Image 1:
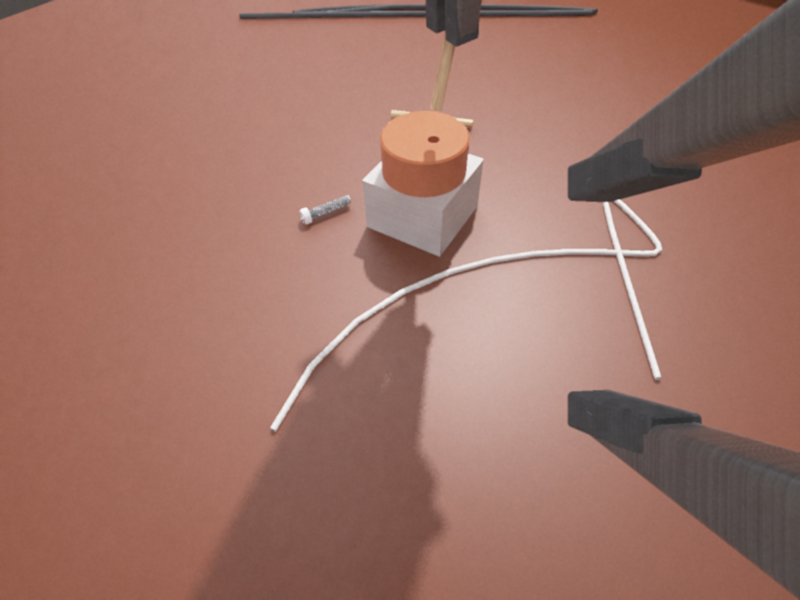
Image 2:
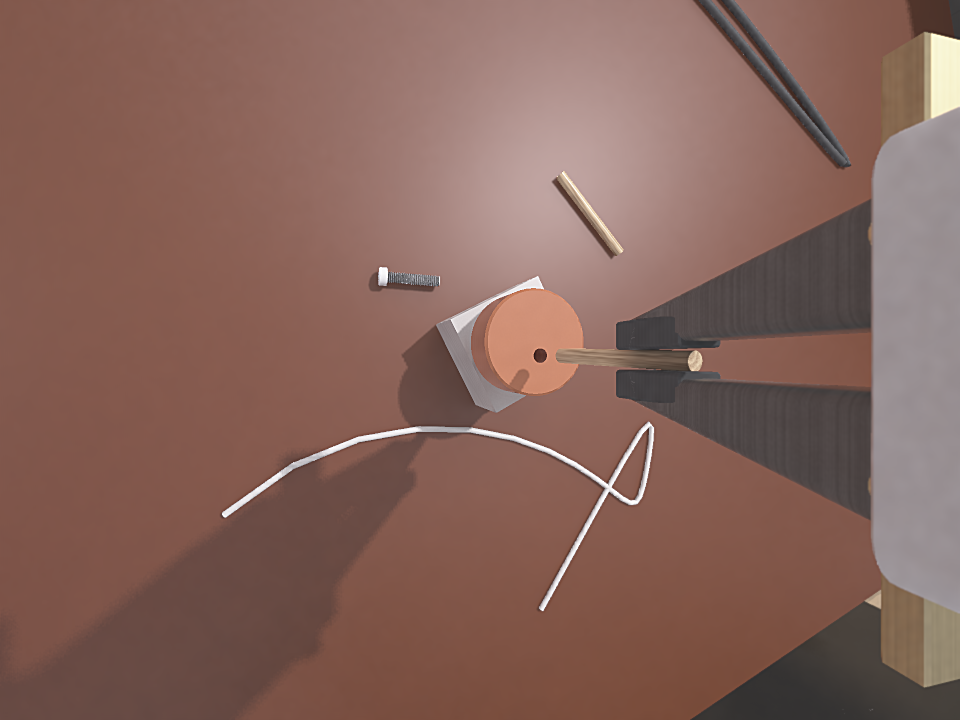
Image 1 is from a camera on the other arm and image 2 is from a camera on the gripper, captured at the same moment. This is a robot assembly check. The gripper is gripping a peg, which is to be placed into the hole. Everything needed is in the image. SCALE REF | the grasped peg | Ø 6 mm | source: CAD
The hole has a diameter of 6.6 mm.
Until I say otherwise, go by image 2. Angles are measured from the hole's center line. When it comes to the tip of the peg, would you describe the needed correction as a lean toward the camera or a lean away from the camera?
Away

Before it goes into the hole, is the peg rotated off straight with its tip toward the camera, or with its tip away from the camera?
It's rotated with its tip toward the camera.

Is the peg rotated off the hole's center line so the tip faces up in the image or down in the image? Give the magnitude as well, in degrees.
up, 1°
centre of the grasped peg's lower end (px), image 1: (436, 108)
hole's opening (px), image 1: (433, 139)
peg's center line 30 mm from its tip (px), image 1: (448, 48)
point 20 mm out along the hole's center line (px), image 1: (434, 105)
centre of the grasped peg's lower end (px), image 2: (561, 355)
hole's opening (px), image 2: (540, 355)
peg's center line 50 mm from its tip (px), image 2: (665, 360)
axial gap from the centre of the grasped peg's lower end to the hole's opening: 18.0 mm
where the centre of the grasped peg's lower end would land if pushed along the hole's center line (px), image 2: (542, 355)
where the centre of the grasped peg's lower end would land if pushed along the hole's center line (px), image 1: (435, 138)

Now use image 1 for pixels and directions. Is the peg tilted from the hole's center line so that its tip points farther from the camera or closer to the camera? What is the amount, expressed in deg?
closer, 4°
